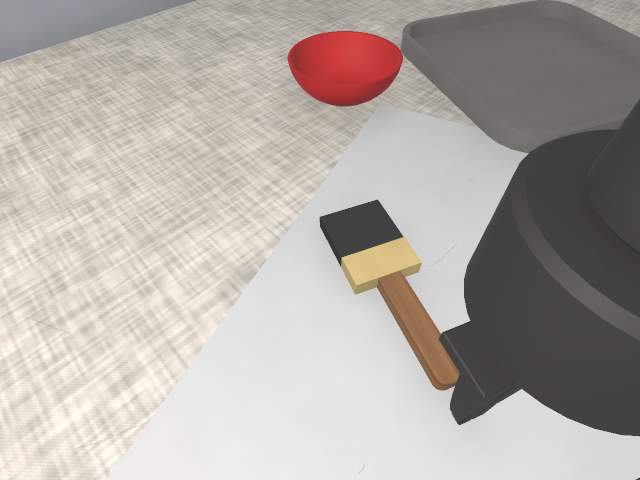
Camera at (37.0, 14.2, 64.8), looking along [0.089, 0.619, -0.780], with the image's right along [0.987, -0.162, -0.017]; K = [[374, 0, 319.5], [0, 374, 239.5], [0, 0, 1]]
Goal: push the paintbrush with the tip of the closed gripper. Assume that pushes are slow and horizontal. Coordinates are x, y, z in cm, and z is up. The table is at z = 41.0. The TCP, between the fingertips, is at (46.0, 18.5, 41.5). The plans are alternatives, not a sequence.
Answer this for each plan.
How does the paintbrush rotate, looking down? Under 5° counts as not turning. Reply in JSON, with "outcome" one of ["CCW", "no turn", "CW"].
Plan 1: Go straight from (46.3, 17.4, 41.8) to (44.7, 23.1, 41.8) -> {"outcome": "no turn"}
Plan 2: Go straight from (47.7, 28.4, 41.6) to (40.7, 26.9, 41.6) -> {"outcome": "CW"}
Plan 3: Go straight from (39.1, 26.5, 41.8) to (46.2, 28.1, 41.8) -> {"outcome": "CCW"}
